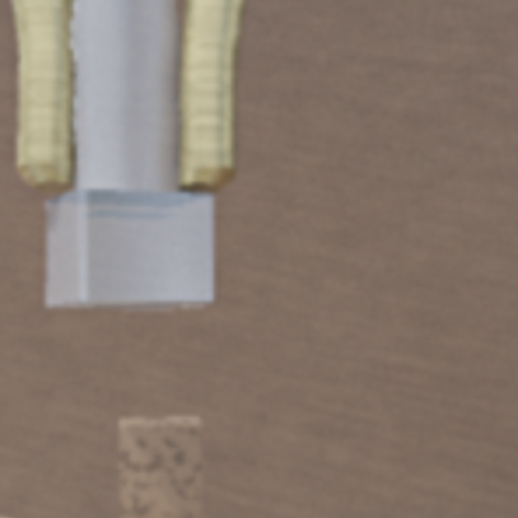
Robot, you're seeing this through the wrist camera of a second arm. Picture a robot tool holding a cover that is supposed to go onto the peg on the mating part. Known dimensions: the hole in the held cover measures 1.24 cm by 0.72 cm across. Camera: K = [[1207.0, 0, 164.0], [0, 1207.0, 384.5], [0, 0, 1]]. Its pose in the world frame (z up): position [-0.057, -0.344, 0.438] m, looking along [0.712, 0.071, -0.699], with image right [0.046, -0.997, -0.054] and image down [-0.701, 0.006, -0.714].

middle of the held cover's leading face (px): (130, 306)
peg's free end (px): (160, 421)
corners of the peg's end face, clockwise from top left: (120, 418), (199, 416), (201, 424), (118, 426)
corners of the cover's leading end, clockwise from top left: (46, 308), (82, 303), (217, 304), (172, 309)
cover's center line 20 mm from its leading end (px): (128, 160)
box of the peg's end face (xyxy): [118, 416, 201, 426]
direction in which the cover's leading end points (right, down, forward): [0.02, 1.00, 0.02]
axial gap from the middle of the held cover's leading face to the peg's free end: 16.6 mm
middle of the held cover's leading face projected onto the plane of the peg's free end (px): (133, 425)
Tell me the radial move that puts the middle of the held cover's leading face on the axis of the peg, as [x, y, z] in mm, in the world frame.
[2.4, -3.5, -1.8]
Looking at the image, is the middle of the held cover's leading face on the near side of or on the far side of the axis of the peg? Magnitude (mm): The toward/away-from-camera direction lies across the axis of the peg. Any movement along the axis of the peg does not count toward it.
Hard to tell from this view: somewhere between 12.0 mm to the near side and 0.0 mm. I'd look again from closer, or from another side.
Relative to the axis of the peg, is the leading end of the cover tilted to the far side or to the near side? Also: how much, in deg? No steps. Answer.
near side, 8°
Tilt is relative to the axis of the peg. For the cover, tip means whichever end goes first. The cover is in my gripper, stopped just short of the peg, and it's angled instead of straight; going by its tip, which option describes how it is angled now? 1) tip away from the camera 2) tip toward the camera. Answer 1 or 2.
2
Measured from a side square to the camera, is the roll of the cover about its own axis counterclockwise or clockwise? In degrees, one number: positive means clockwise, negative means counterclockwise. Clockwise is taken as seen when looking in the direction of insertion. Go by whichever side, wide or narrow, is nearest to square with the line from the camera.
-23
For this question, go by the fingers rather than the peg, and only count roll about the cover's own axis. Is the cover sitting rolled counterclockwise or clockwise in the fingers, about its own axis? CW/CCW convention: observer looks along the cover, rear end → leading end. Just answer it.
counterclockwise
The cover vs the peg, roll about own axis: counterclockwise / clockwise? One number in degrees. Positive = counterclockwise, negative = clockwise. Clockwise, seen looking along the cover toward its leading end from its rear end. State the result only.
25
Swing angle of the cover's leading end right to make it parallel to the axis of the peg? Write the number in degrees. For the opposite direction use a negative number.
0
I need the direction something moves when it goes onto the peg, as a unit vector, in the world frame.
[-0.59, 0.00, -0.81]
